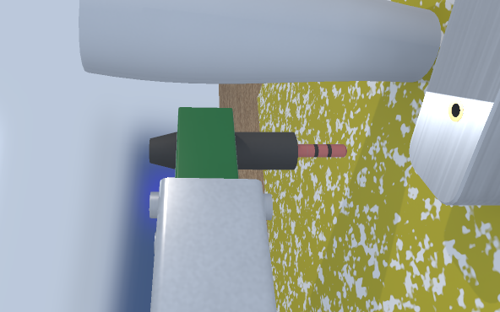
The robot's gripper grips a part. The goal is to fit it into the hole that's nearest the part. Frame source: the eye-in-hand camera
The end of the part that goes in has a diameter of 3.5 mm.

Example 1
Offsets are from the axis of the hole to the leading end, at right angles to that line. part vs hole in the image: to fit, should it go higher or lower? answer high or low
high
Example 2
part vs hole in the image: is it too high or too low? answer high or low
low
